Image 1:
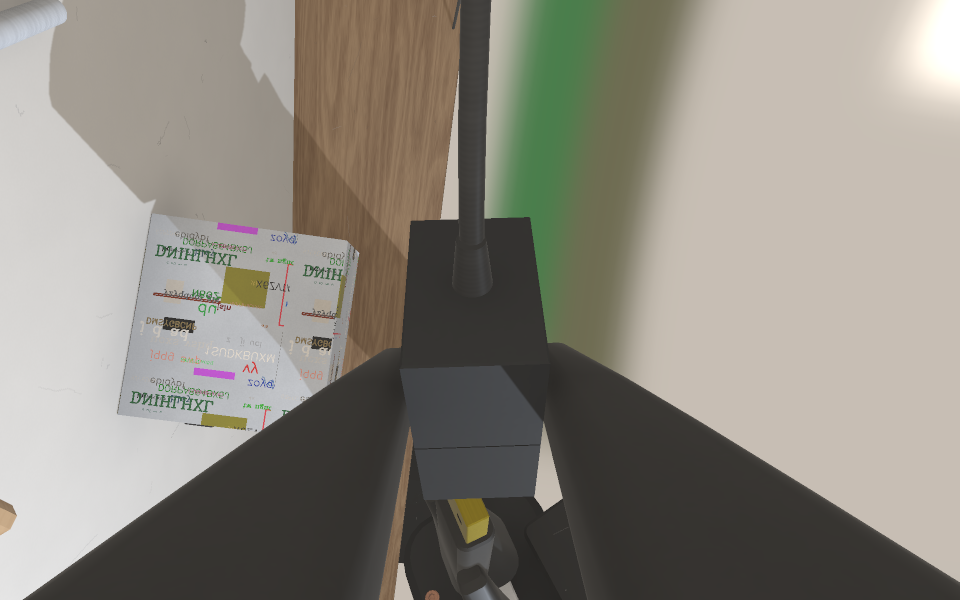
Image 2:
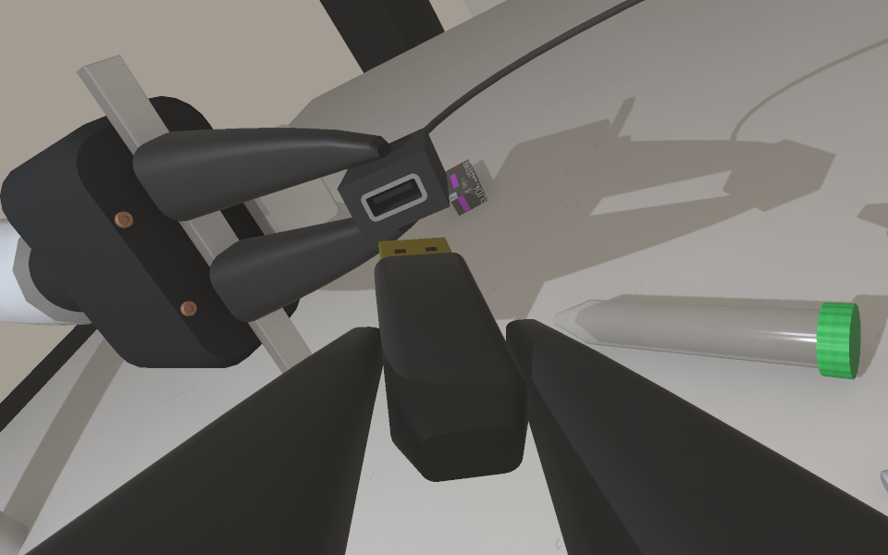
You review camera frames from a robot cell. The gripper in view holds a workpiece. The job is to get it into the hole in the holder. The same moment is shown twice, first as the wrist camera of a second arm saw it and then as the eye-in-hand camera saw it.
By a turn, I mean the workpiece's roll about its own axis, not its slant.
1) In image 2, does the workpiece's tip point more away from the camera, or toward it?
Away
